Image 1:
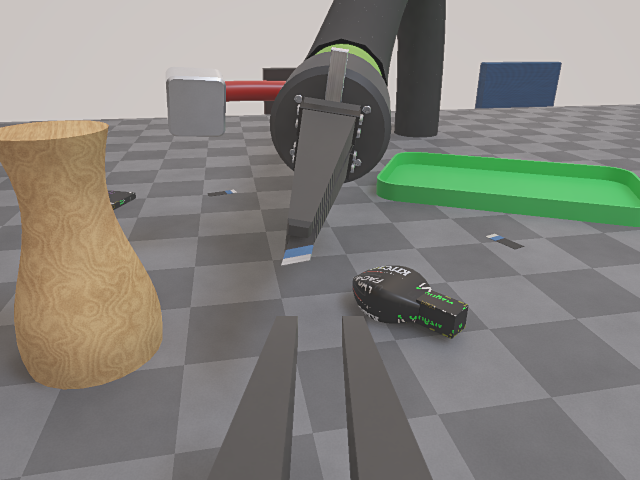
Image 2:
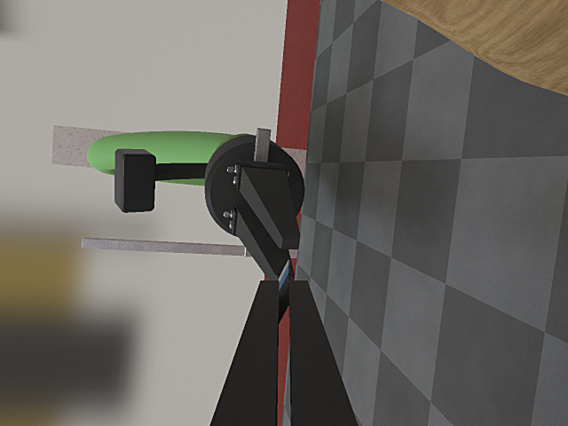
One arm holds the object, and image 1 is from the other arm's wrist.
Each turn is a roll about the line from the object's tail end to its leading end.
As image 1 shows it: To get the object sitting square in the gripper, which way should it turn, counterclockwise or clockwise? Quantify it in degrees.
Clockwise, 24°
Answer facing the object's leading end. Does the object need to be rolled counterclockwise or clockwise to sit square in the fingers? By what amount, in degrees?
Clockwise, 24°
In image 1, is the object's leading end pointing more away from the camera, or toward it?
Toward
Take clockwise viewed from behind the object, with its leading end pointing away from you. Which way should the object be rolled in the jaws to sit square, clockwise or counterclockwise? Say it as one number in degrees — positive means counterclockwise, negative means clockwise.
24
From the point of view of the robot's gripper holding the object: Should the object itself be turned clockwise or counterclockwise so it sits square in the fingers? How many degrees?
Counterclockwise, 24°
